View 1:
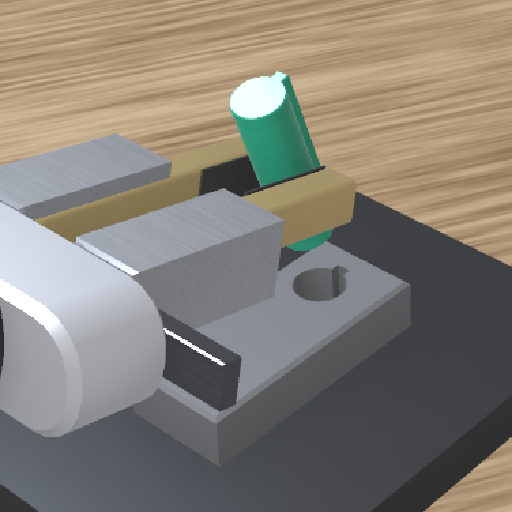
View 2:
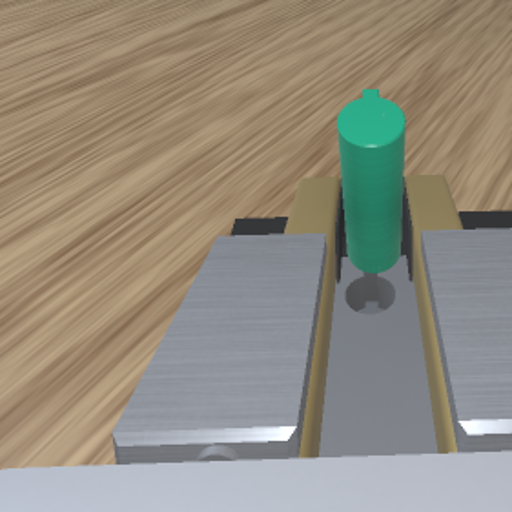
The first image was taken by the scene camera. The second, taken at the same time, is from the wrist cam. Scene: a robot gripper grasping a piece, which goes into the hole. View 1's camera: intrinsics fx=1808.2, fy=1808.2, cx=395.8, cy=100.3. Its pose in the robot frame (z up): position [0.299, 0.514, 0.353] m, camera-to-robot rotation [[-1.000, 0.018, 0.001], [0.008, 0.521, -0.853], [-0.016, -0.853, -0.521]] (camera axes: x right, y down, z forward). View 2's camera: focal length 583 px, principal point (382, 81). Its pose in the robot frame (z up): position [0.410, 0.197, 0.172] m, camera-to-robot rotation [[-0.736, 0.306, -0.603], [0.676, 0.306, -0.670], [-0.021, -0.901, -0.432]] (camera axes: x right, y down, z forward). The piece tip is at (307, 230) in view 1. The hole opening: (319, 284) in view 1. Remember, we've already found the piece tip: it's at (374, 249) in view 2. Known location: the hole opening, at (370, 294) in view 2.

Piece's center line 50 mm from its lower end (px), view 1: (262, 109)
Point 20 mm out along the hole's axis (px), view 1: (317, 228)
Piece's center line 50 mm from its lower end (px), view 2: (371, 133)
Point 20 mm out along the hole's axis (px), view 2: (368, 244)
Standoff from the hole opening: 23.4 mm
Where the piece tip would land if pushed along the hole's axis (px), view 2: (376, 308)
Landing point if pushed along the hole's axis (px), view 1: (310, 296)
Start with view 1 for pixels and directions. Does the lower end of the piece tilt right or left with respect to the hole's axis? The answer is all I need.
Right
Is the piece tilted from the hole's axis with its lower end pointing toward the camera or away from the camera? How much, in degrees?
Away, 13°
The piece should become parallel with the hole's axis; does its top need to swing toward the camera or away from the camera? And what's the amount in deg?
Away, 13°
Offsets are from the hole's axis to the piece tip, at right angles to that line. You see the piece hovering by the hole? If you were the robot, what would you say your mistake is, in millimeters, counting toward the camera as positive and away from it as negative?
+5.4 mm
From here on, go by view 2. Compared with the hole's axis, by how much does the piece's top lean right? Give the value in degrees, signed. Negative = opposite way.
0
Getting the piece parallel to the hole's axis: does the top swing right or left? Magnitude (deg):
0°
